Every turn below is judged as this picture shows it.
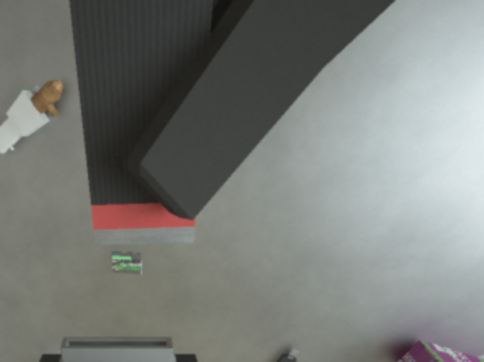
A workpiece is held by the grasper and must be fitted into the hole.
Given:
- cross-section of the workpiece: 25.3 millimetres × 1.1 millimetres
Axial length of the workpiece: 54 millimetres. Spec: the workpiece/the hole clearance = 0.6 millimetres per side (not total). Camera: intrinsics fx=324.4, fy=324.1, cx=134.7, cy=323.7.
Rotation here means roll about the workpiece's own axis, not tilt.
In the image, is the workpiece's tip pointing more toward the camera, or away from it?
Away
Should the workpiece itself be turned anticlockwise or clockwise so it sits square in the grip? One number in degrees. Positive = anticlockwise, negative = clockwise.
24
